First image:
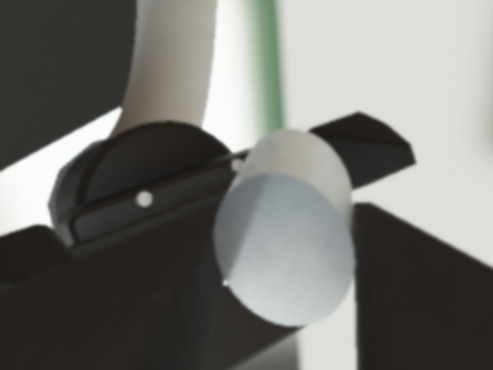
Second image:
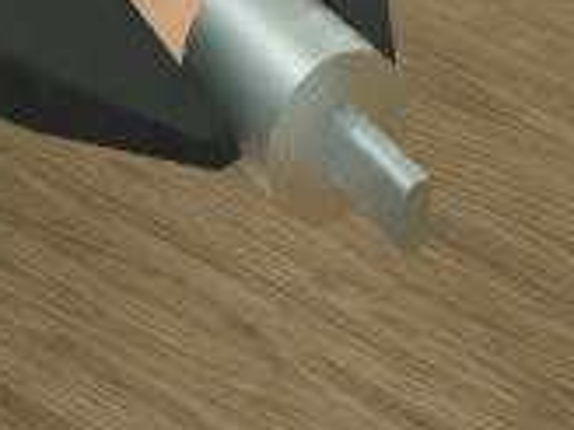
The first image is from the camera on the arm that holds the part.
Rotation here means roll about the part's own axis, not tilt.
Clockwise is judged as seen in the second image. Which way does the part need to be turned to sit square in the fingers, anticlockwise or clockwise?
anticlockwise
